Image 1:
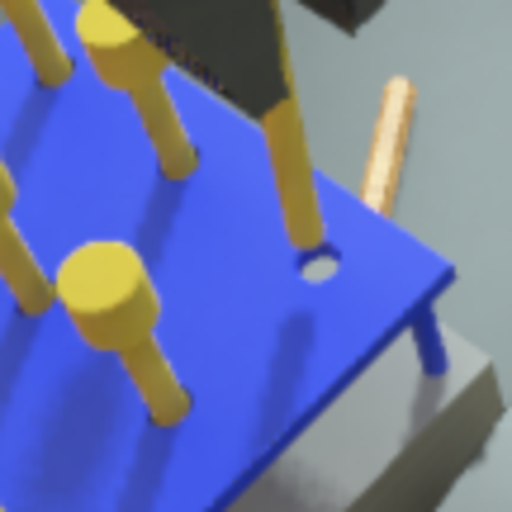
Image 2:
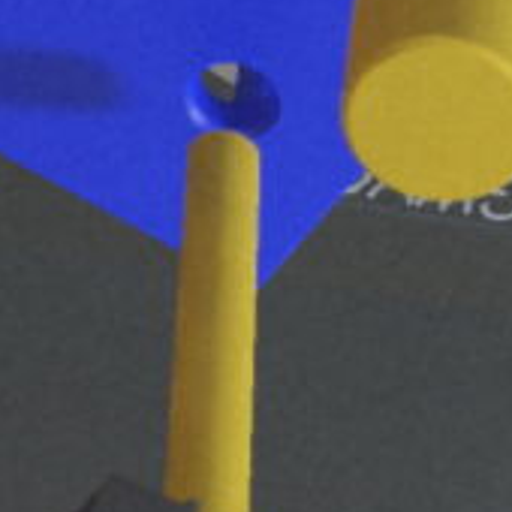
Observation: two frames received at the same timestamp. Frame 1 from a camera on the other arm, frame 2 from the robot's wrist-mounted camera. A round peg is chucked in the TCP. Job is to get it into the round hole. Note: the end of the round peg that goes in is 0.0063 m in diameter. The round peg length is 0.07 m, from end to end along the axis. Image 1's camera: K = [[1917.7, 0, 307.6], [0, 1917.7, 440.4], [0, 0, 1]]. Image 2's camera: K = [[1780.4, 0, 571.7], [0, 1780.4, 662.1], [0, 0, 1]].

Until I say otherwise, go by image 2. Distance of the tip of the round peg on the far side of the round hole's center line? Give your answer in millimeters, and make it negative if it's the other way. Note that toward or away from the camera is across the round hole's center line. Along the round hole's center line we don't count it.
-0.1
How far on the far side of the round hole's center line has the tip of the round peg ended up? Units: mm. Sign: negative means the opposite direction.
-0.1
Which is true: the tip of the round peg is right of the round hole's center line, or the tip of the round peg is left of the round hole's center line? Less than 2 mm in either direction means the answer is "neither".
neither
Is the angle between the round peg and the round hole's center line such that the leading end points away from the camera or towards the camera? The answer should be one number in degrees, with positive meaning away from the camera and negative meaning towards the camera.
-2.7
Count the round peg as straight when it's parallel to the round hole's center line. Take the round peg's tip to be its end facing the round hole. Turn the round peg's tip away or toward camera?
away
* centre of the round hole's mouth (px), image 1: (316, 261)
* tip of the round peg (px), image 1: (306, 234)
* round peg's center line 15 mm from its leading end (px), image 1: (293, 175)
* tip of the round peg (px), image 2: (223, 157)
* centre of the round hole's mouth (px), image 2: (232, 102)
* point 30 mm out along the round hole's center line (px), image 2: (191, 336)
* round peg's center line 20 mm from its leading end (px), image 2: (215, 328)
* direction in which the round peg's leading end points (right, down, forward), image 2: [-0.07, -0.85, 0.52]
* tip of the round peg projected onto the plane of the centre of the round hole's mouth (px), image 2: (233, 101)
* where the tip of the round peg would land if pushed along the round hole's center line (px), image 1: (316, 261)
